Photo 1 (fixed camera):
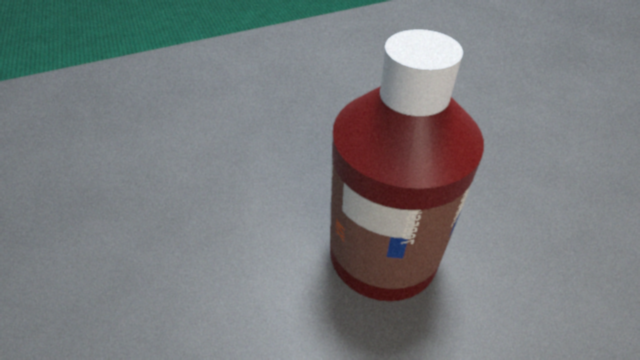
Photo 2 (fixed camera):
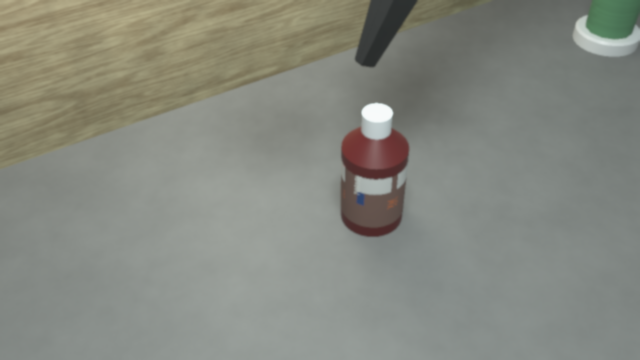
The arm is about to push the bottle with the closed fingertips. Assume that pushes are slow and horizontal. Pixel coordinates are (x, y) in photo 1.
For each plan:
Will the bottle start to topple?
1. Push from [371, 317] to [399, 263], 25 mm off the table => No
